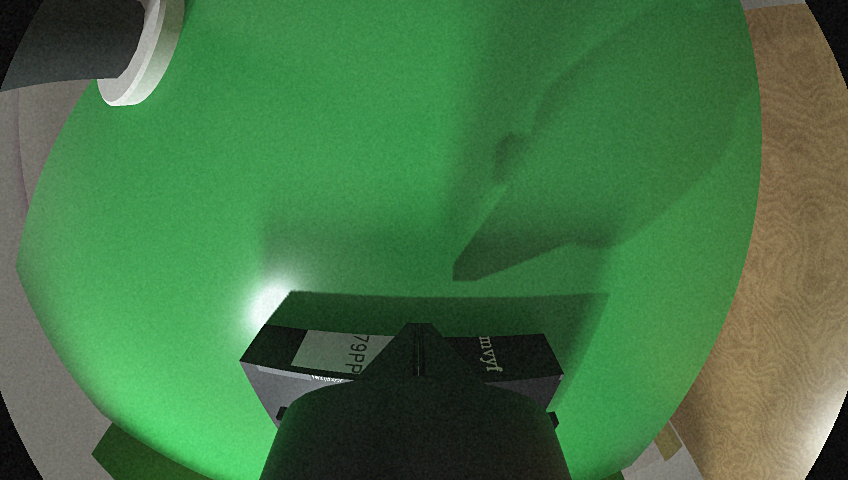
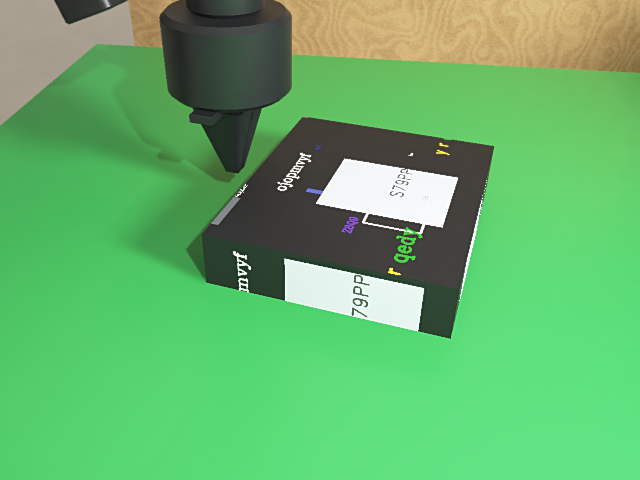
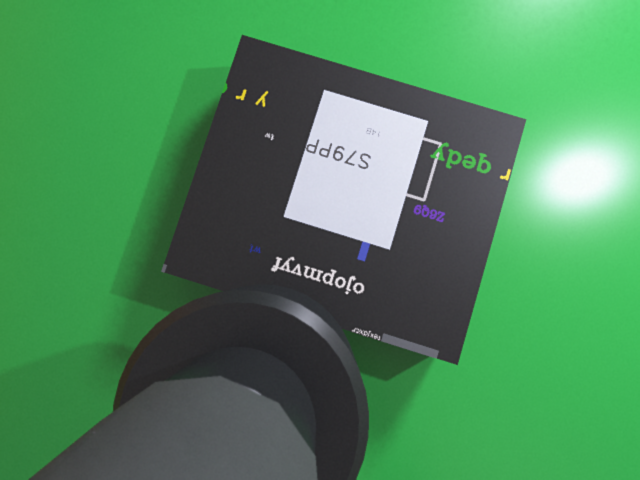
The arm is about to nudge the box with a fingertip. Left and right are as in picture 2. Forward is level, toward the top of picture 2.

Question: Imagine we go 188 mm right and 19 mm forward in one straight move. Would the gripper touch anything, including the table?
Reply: Yes
